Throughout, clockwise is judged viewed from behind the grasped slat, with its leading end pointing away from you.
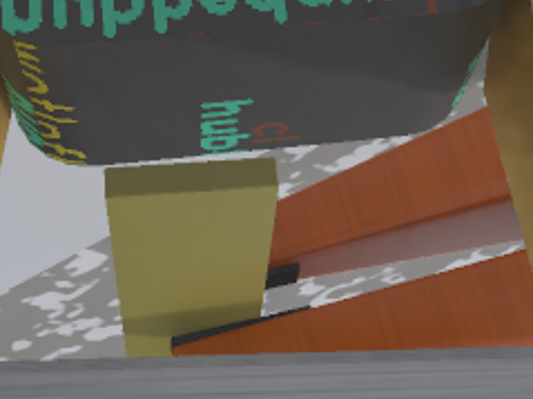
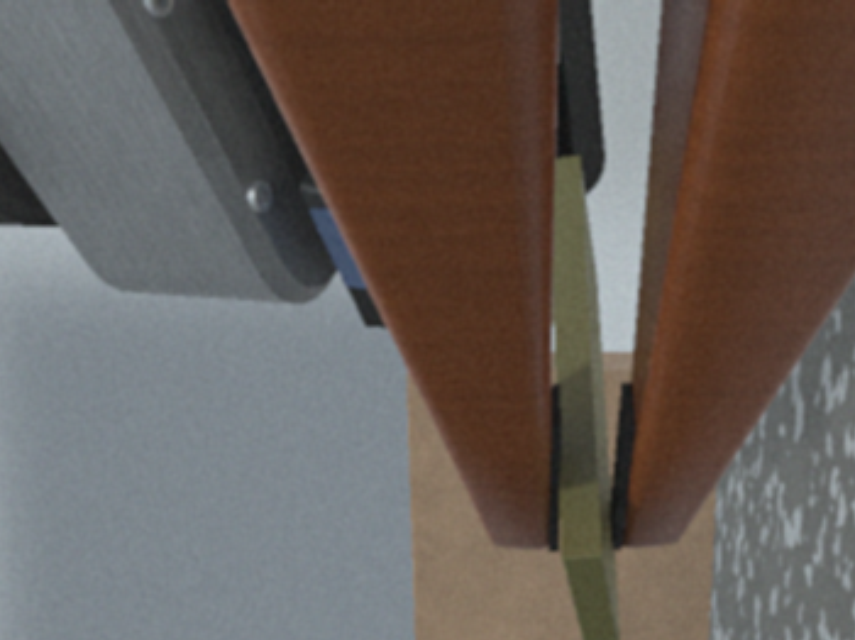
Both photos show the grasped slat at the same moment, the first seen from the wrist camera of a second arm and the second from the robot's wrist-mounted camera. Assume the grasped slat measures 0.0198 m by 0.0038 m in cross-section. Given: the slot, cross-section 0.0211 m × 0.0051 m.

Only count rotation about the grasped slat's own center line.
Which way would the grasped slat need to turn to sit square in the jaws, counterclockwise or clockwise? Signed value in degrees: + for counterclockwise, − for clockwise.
-9

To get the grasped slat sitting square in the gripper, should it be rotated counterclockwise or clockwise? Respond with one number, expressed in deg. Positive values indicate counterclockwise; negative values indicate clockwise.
-9

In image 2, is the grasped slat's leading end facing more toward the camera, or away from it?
away
